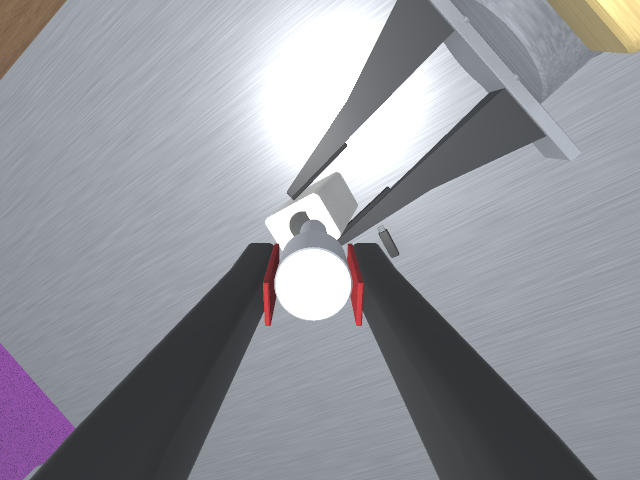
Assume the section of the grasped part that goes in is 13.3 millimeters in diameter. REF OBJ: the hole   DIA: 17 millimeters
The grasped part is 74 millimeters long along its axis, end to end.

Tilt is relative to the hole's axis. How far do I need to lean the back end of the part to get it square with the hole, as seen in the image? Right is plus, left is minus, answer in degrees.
-17°

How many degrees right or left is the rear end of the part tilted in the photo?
17° right.

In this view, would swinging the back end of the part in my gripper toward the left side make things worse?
No

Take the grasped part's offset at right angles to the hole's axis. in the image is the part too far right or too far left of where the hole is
too far right

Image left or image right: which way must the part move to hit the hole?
Image left

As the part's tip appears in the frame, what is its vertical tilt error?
Tip tilted down

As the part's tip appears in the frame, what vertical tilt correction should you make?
Tip tilted up
